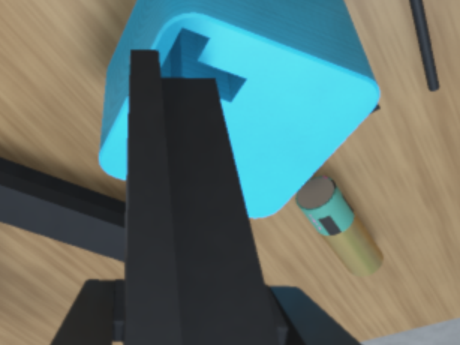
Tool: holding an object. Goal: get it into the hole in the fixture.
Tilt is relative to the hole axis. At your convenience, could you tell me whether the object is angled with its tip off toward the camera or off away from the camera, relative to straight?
Away

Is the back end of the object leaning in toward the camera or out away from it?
toward

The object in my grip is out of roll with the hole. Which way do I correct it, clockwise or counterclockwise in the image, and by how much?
Clockwise, by 20°.

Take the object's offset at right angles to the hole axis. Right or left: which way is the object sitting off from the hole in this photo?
left

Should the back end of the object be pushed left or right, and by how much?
Left, 2°

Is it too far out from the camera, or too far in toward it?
Too far in toward the camera, 2 mm.
